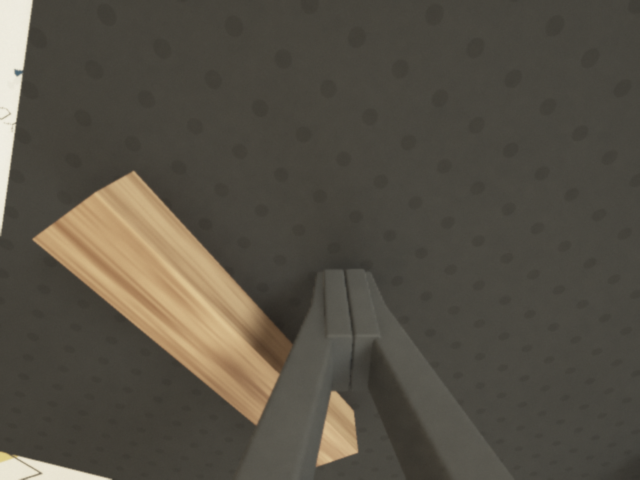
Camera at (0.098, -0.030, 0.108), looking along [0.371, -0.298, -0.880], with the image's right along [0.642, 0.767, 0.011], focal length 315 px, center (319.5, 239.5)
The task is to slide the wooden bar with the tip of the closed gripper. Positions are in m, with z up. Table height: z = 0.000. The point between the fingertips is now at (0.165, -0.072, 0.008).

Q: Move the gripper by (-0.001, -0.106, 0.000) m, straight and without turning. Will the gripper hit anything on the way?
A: Yes
